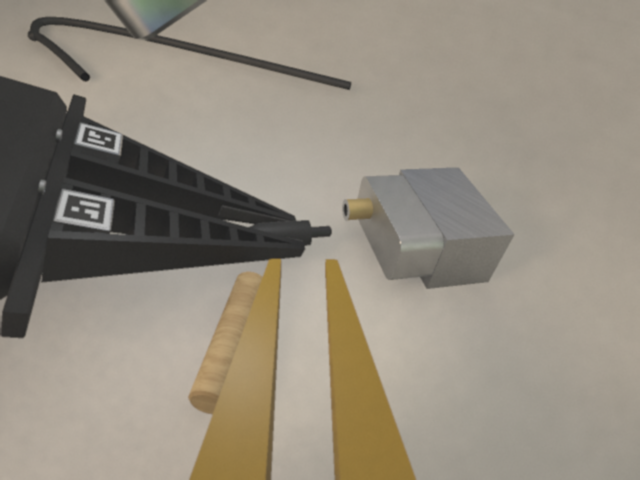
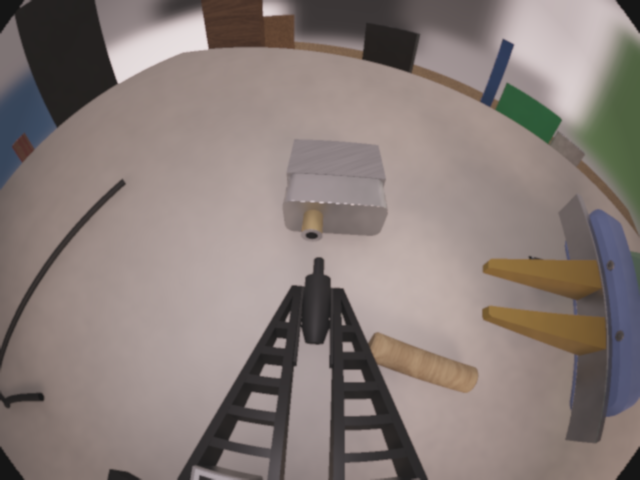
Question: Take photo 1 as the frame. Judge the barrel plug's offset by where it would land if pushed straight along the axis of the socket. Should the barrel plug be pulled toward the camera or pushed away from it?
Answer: pulled
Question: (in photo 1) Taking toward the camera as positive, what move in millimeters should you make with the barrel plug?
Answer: 2.8 mm
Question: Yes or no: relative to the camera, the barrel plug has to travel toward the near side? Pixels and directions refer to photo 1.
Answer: Yes
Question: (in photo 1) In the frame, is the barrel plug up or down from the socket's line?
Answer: It's down from the line in the frame.
